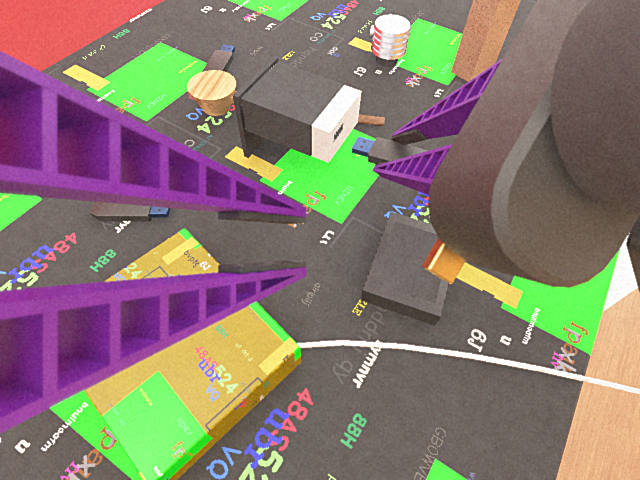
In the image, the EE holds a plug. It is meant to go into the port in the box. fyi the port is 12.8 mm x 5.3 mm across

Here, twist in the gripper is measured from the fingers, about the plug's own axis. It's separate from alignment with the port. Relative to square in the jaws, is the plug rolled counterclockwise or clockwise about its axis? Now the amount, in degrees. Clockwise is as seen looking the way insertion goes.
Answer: 26 degrees clockwise
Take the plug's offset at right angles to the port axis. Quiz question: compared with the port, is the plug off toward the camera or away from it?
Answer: Toward it
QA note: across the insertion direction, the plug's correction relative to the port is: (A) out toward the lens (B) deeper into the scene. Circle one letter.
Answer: B
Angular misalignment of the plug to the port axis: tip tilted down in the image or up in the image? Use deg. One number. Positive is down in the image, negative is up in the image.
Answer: 5
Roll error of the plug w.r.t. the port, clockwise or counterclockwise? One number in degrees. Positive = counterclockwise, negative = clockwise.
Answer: 2
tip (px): [354, 144]
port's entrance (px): [338, 132]
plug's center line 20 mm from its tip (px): [383, 152]
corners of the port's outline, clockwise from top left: [342, 124], [342, 130], [333, 141], [334, 135]
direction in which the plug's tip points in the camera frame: [-0.92, -0.32, 0.24]
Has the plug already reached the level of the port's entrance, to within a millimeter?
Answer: no
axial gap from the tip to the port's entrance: 0.0165 m
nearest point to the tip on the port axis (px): [360, 141]
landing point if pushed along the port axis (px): [332, 135]
